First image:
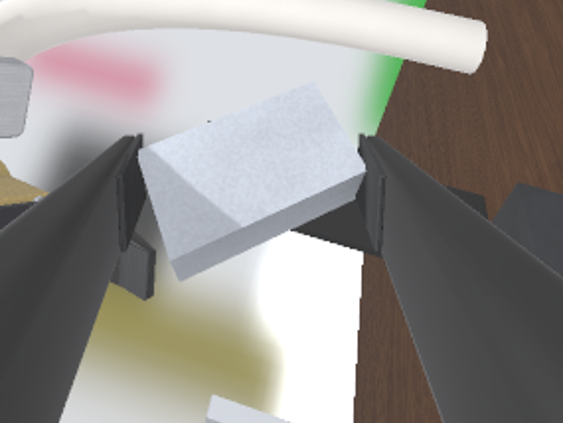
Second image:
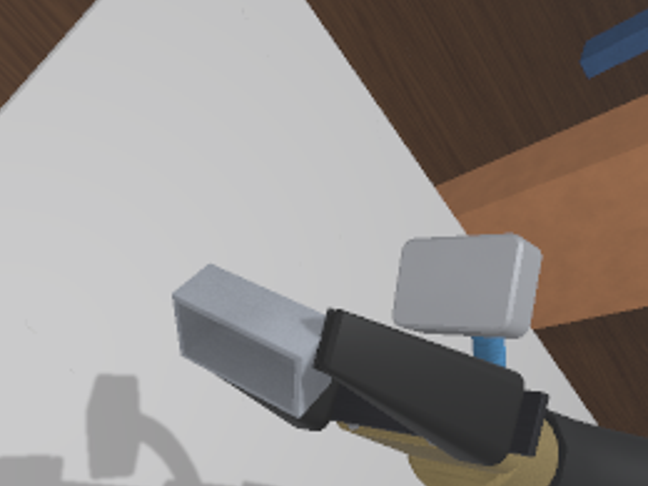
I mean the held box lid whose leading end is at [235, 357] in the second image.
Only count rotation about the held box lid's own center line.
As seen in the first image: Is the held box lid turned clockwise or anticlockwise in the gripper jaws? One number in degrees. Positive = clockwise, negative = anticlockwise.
-24
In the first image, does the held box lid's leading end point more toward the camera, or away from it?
away
